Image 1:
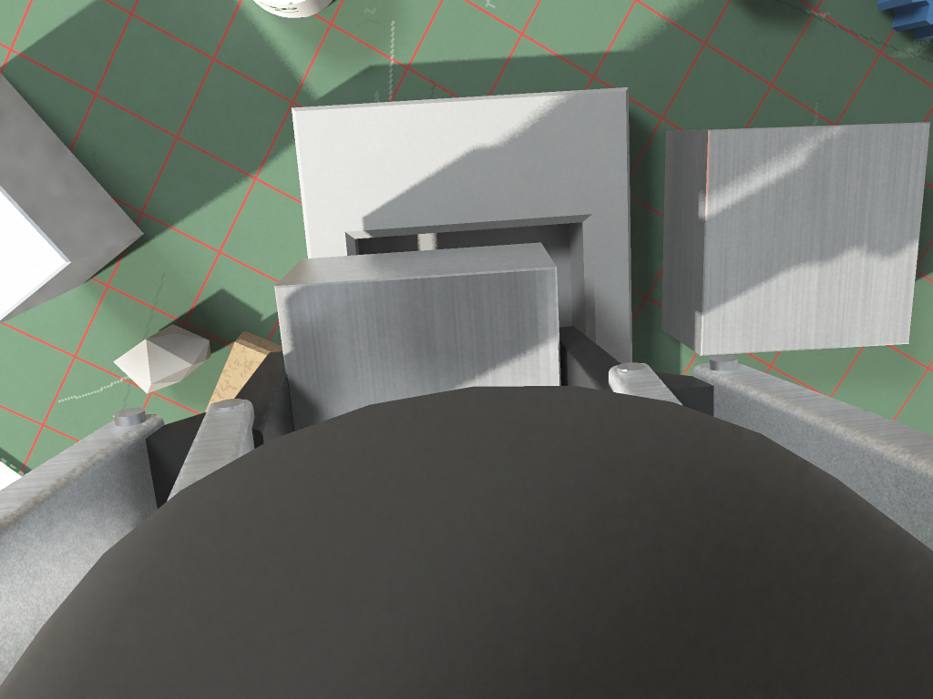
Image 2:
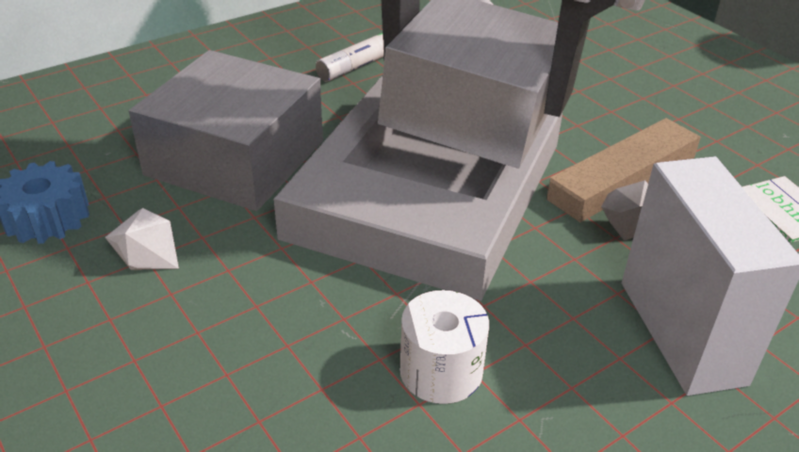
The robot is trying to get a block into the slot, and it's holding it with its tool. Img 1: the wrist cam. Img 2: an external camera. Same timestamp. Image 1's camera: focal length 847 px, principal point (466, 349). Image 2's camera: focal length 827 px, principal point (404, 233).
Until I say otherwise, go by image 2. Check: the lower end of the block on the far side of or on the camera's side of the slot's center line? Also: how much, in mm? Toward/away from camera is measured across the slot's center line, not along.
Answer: Camera's side, 3.3 mm

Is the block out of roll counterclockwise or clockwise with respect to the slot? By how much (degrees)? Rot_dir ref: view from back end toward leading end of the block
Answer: Counterclockwise, 0.3 deg

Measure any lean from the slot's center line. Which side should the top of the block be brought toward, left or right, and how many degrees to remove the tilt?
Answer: Left, 4.8°

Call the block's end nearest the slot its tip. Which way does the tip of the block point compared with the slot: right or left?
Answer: Left

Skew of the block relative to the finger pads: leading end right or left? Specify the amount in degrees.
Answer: Left, 4.5 deg

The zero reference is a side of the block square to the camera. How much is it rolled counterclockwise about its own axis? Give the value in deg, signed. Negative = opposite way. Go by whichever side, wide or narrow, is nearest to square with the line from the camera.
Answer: -13.0
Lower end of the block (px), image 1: (430, 364)
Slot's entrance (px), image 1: (477, 343)
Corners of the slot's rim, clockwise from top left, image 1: (354, 239), (584, 223), (590, 438), (375, 458)
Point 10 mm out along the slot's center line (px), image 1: (481, 353)
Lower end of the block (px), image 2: (470, 111)
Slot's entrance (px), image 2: (437, 137)
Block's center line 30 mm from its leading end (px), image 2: (484, 36)
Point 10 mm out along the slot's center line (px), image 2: (438, 115)
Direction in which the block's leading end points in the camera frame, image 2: [-0.11, 0.75, 0.65]
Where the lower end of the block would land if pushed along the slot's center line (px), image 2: (467, 144)
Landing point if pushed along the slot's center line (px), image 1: (427, 348)

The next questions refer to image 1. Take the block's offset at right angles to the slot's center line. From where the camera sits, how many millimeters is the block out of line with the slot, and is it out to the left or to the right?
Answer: 12.0 mm, to the left

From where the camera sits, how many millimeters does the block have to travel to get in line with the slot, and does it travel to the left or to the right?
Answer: 12.0 mm, to the right
